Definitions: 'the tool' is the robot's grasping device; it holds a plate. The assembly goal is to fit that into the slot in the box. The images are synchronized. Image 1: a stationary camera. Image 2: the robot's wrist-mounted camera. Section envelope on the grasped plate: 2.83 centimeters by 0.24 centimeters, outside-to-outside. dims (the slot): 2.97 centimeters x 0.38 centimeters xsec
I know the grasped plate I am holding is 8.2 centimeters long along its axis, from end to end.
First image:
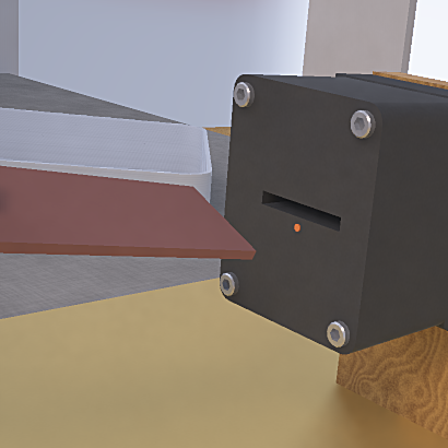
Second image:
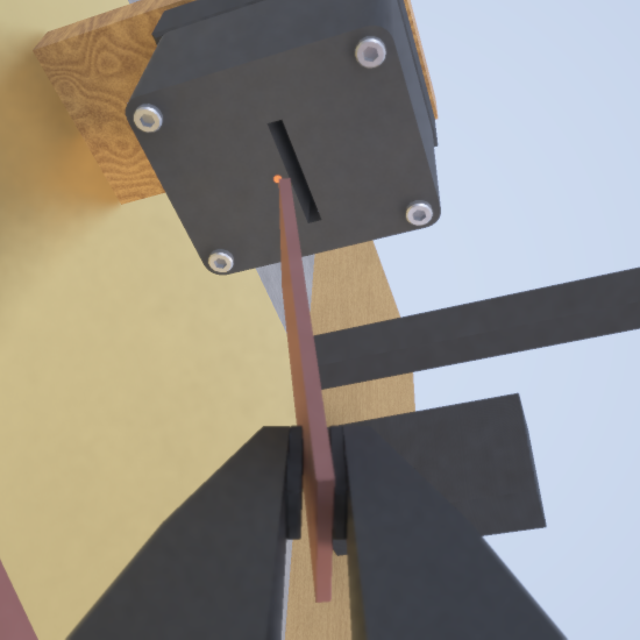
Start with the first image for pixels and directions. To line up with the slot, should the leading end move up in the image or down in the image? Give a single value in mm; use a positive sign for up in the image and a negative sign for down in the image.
0

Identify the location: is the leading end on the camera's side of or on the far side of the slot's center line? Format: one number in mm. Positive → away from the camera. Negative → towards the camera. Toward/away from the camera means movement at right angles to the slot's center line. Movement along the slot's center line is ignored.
0

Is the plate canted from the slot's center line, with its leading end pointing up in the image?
no

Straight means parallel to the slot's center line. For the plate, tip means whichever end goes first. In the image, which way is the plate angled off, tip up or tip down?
Tip down

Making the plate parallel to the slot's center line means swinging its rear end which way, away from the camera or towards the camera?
away

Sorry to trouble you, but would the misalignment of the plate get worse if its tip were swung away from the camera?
Yes

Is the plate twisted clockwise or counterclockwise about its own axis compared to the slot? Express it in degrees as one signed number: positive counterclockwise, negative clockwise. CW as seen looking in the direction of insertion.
-19

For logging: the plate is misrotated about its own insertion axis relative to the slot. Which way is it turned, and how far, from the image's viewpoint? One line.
clockwise 19 degrees
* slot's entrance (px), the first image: [299, 210]
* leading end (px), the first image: [222, 221]
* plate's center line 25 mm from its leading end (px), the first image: [133, 215]
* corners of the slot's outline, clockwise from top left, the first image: [262, 190], [341, 217], [339, 231], [261, 203]
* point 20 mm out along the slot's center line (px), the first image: [240, 218]
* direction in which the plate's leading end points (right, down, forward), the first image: [0.62, 0.02, 0.79]
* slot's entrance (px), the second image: [295, 173]
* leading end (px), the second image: [285, 234]
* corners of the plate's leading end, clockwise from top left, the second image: [278, 178], [289, 177], [291, 285], [281, 286]
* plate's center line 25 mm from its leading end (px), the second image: [294, 302]
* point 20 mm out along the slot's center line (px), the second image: [288, 219]
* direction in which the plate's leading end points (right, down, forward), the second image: [-0.10, -0.60, 0.79]
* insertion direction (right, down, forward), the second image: [0.06, -0.65, 0.76]
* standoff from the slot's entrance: 26 mm
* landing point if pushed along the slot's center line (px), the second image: [294, 174]
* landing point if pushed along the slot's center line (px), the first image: [299, 211]
